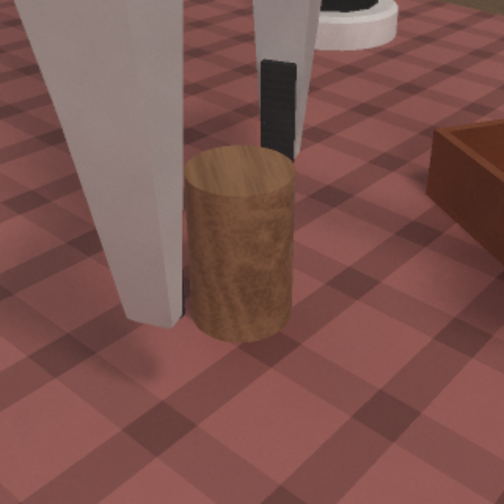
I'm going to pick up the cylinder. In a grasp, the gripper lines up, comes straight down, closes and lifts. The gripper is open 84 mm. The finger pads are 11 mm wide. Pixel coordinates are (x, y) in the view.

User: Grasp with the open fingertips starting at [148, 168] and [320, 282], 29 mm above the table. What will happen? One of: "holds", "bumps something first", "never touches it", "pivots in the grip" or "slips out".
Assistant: holds
